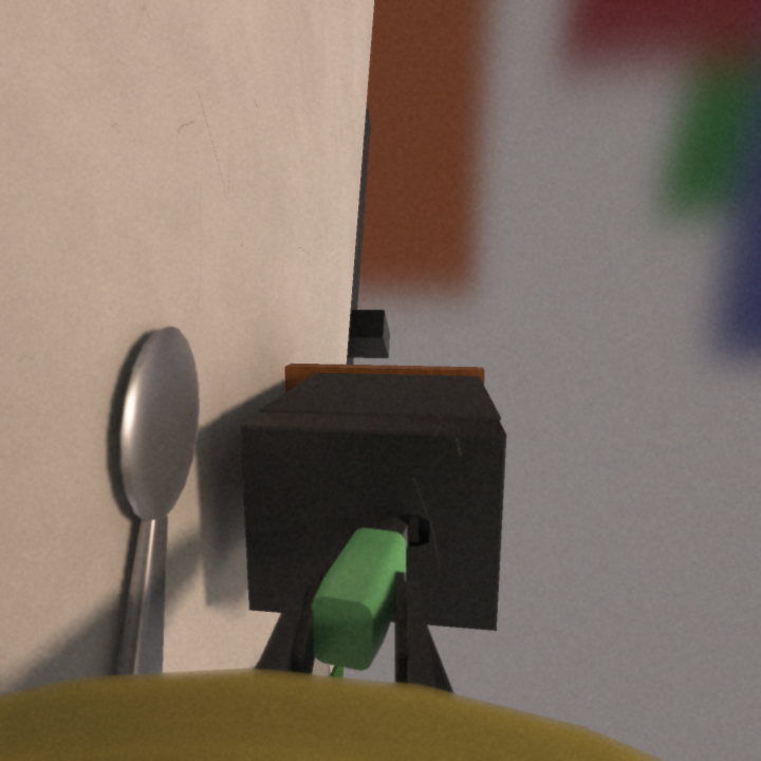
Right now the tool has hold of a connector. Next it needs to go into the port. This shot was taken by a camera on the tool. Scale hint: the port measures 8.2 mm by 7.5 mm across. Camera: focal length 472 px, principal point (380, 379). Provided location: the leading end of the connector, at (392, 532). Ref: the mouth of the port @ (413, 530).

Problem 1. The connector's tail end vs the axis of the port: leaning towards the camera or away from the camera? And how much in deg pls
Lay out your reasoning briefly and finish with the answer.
Leading end at (392, 532)
30 mm back along its center line: (354, 608)
If it were straight, that would be at (376, 616)
The difference has a component of 3.0 px towards the camera
At about 5.06 px/mm, that's 3.0 / 5.06 = 0.6 mm
Its tail end leans asin(0.6 / 30) = 1° that way, so its leading end points away from the camera
So: 1° towards

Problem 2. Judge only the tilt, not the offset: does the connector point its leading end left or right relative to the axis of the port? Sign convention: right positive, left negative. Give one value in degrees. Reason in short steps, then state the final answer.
Leading end at (392, 532)
30 mm back along its center line: (354, 608)
If it were straight, that would be at (376, 616)
The difference has a component of 23.5 px left
At about 5.69 px/mm, that's 23.5 / 5.69 = 4.1 mm
Its tail end leans asin(4.1 / 30) = 8° that way, so its leading end points right
So: +8

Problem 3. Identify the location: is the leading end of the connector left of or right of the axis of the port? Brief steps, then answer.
Leading end at (392, 532), port at (413, 530)
Gap along the axis ≈ 2.8 mm
Pushed straight in, it lands at (393, 527)
Its miss has a component of 20.5 px left
Scale that way ≈ 4.14 px/mm
Offset = 20.5 / 4.14 = 5.0 mm
So: left
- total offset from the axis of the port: 5.0 mm
